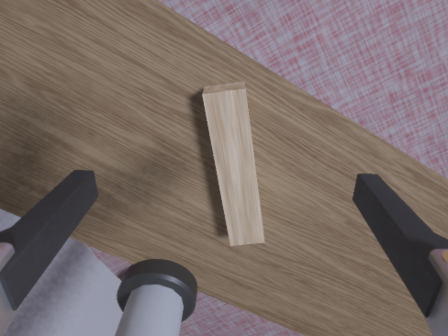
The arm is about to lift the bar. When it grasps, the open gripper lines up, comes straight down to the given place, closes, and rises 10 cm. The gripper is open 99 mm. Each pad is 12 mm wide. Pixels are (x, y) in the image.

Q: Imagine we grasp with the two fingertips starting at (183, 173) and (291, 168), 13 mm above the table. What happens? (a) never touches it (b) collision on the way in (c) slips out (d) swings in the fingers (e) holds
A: e
